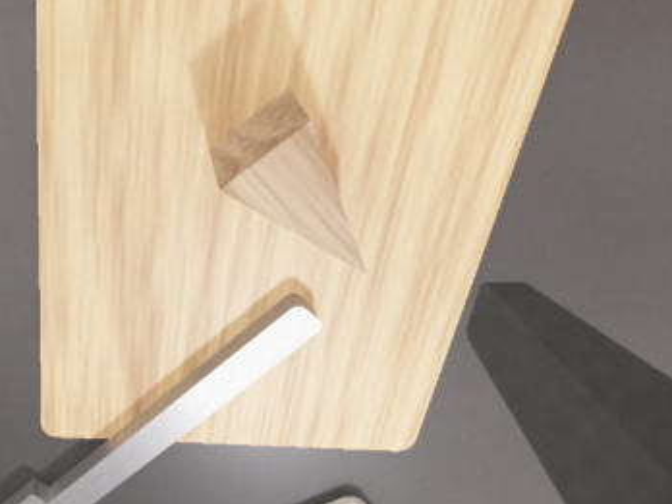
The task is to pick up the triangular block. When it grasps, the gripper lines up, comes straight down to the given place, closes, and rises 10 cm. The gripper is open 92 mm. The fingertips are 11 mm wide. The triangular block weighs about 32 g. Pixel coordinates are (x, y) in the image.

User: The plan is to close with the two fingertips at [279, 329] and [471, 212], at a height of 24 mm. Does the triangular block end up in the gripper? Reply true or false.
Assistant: false
